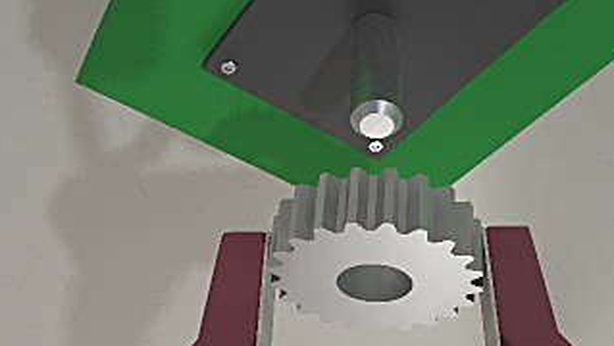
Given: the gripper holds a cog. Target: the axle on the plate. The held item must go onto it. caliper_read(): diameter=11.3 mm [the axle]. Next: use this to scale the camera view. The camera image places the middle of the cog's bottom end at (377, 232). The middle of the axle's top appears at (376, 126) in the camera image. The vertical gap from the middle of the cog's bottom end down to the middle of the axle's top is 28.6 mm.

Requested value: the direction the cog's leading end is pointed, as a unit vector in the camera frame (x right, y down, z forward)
[0.05, -0.86, 0.51]

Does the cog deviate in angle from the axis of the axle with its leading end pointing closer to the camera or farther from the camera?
closer

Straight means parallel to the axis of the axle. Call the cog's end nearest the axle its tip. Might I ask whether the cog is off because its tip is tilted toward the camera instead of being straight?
Yes

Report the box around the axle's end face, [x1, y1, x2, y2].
[359, 113, 393, 138]

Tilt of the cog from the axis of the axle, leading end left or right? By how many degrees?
right, 4°

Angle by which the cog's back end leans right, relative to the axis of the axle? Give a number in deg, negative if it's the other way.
-4

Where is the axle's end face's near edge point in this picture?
(376, 113)

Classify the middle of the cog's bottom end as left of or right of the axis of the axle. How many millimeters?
left, 0.4 mm

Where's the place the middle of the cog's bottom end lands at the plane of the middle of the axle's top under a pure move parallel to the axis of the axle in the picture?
(374, 128)

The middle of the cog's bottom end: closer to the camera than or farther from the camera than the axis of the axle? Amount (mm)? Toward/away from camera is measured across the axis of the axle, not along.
farther, 0.8 mm

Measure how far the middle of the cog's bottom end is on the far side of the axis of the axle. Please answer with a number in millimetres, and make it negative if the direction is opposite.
+0.8
